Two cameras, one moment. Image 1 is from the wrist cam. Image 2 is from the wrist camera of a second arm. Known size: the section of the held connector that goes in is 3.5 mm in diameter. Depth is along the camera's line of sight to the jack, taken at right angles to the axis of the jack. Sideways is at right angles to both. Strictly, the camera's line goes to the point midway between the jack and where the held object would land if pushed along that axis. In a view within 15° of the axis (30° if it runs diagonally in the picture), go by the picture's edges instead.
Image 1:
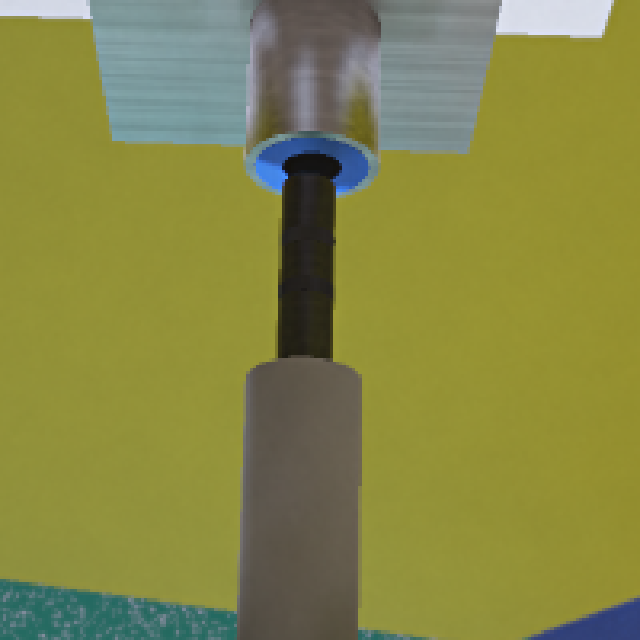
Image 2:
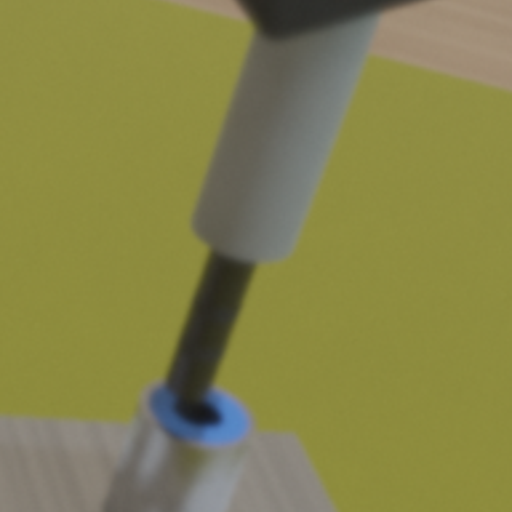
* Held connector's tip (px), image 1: (309, 180)
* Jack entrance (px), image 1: (312, 167)
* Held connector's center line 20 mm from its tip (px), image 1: (301, 471)
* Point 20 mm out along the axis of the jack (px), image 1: (305, 451)
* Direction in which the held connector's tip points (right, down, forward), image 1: [0.02, -0.95, 0.31]
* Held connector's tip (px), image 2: (184, 392)
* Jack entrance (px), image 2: (197, 412)
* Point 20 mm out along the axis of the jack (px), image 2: (281, 183)
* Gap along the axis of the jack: 1.9 mm
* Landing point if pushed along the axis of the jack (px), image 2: (177, 413)
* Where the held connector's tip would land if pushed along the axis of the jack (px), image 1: (309, 154)
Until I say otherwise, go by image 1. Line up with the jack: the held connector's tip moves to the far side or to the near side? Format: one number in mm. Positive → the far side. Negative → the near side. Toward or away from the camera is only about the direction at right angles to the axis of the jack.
1.6
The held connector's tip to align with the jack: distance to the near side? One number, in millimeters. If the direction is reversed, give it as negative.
-1.6
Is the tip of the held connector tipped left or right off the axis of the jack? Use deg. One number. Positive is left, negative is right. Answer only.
0
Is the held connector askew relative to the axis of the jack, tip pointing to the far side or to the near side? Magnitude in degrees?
0 degrees
